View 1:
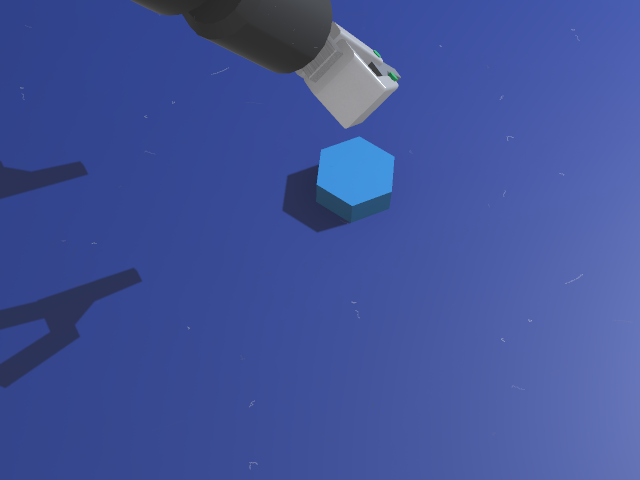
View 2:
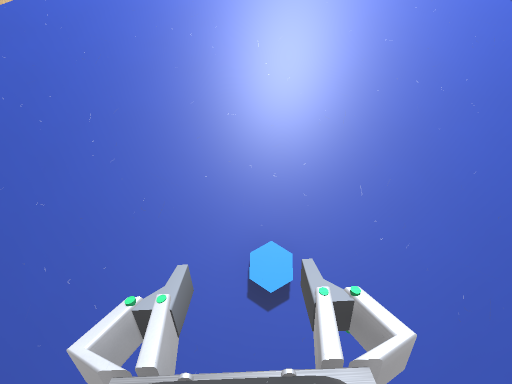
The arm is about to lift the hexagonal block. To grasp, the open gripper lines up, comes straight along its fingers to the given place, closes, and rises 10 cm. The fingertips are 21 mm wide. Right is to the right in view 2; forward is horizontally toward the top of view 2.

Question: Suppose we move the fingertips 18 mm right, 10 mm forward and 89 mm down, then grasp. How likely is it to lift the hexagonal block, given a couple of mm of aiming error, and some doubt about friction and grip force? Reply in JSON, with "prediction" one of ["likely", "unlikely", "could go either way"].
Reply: {"prediction": "likely"}

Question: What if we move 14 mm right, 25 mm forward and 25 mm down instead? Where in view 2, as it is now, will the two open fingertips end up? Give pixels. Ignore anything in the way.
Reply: [221, 239] and [311, 235]

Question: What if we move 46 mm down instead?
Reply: [208, 272] and [291, 268]
